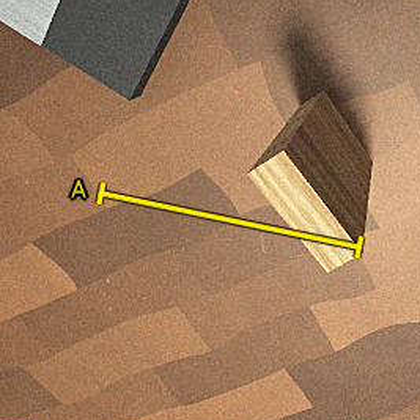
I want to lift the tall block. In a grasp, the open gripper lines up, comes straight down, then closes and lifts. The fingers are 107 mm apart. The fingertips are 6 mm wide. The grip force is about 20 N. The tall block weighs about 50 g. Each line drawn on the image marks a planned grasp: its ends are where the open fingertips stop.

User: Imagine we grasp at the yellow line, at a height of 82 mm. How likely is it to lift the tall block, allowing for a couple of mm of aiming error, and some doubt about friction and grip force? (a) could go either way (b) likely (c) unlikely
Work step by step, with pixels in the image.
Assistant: Open fingertips: (101, 193) and (359, 247)
Way in: clear.
The fingers overlap it by 22 mm from their tips.
They only catch its edge, so the first finger pushes it aside.
Answer: c
